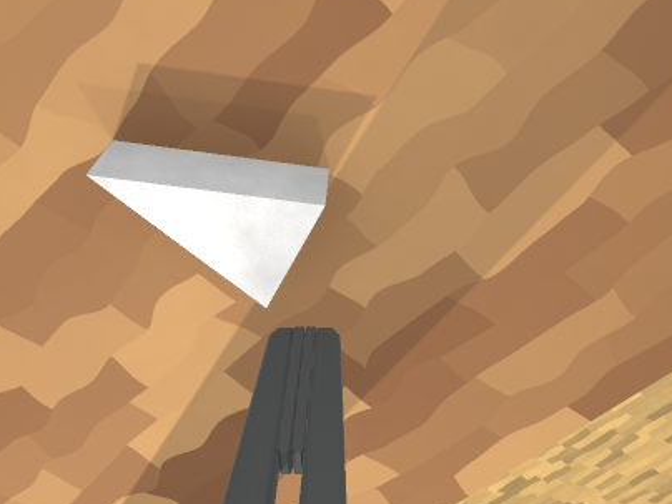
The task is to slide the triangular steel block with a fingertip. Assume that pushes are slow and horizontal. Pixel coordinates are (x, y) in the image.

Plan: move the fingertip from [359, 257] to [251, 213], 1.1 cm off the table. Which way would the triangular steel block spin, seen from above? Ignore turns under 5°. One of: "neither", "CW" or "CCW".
neither
